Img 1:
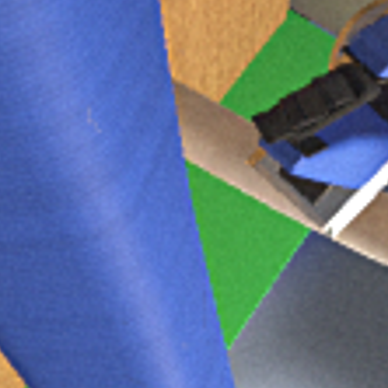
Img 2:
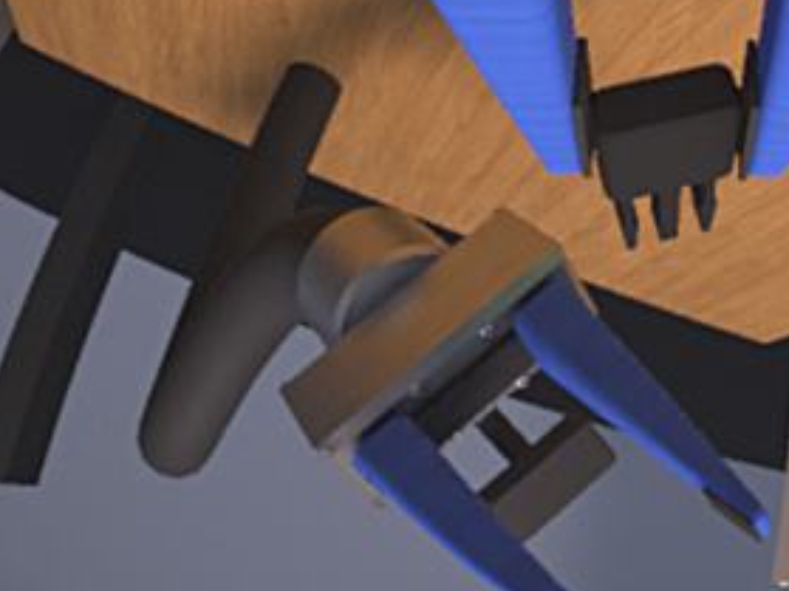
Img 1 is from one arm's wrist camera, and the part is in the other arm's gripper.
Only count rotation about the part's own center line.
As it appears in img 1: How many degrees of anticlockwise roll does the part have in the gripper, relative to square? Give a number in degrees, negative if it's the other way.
-16
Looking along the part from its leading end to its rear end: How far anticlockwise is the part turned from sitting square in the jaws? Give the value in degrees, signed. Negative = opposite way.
-16
